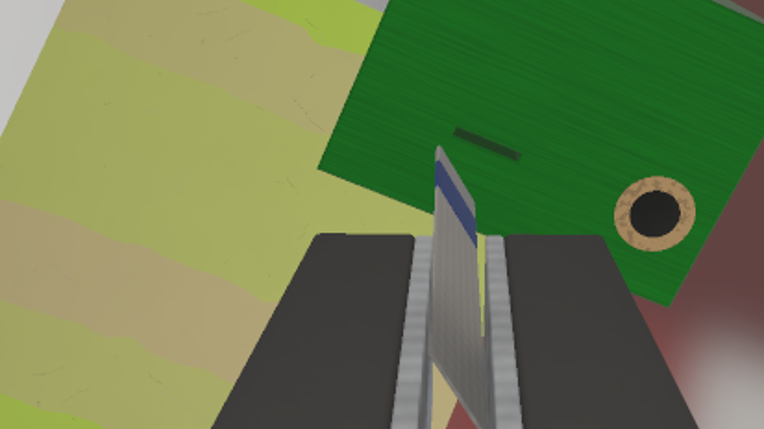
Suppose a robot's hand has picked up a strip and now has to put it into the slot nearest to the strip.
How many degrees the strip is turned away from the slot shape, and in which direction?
37.6° clockwise
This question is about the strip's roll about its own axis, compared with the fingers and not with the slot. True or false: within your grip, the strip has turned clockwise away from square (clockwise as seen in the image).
False
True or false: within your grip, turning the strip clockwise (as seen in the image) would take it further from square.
False
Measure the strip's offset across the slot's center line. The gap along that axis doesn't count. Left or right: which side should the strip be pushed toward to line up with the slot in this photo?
right
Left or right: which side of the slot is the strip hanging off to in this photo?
left
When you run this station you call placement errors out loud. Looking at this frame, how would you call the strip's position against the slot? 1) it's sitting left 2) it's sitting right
1
